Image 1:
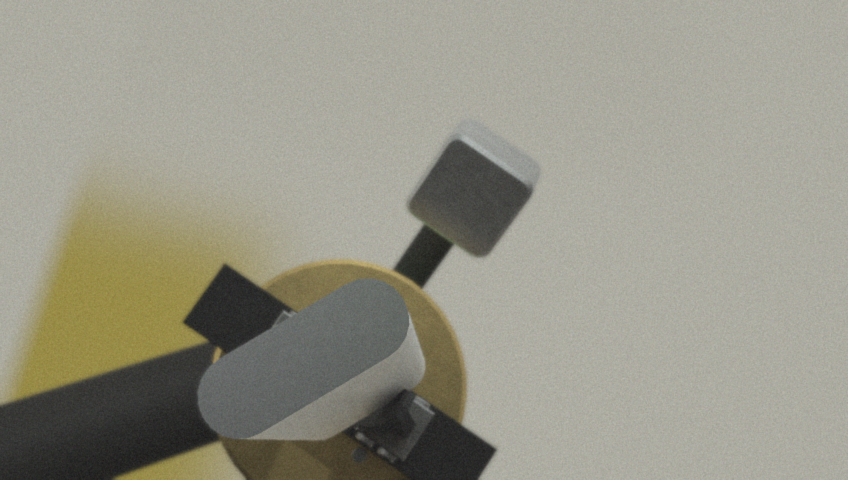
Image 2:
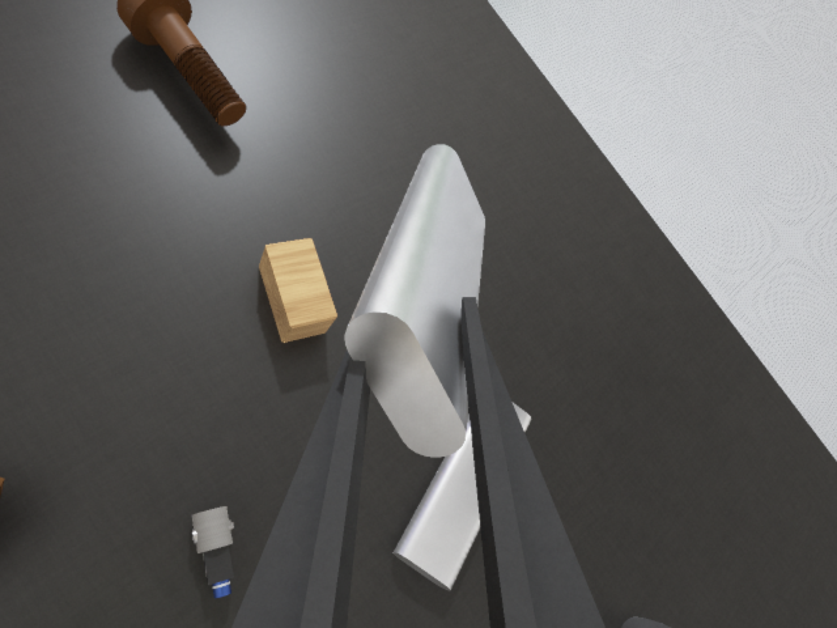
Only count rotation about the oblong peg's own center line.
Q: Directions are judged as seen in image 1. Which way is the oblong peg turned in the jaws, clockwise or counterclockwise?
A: clockwise

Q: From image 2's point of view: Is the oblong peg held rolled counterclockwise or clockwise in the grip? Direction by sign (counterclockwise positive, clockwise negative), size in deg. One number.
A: 25

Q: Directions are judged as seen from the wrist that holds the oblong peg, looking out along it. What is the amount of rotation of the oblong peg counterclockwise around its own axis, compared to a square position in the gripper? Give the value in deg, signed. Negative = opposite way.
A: 25
